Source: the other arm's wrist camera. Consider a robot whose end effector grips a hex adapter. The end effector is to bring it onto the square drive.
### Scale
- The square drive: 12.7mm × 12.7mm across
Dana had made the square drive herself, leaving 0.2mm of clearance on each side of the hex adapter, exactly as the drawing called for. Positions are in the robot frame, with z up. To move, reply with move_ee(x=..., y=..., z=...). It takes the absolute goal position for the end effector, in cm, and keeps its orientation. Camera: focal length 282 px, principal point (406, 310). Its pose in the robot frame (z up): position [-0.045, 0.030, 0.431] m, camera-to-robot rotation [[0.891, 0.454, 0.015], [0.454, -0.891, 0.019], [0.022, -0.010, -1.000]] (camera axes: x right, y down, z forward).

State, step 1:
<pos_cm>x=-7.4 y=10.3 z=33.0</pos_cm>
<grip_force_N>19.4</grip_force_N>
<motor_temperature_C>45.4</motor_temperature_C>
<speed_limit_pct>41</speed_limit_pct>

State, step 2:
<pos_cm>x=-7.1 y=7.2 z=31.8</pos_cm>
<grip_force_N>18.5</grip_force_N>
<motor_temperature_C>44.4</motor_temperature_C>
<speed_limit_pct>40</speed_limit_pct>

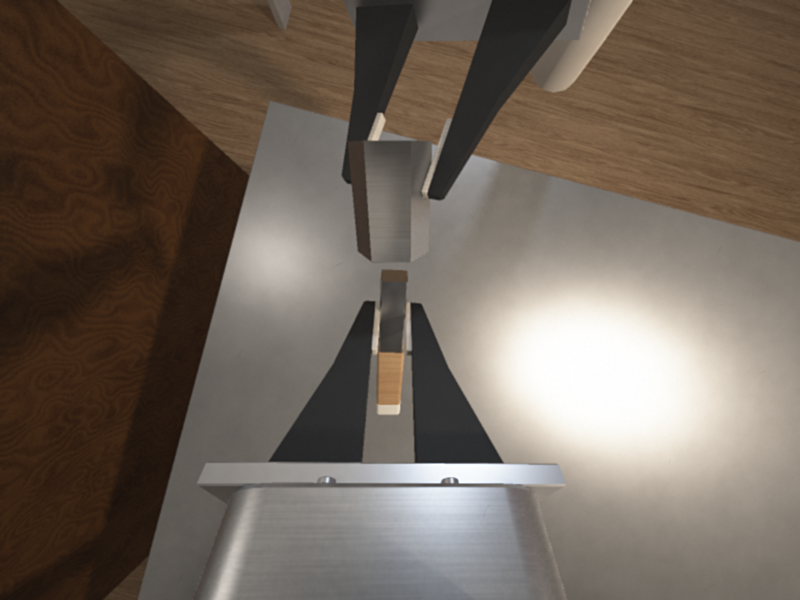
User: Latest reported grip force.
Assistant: 18.5 N
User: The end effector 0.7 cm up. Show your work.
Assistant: Now at x=-7.1 y=7.2 z=31.8
Move by x=0.0 y=0.0 z=0.7
x: -7.1 + 0.0 = -7.1
y: 7.2 + 0.0 = 7.2
z: 31.8 + 0.7 = 32.5
Answer: move_ee(x=-7.1, y=7.2, z=32.5)
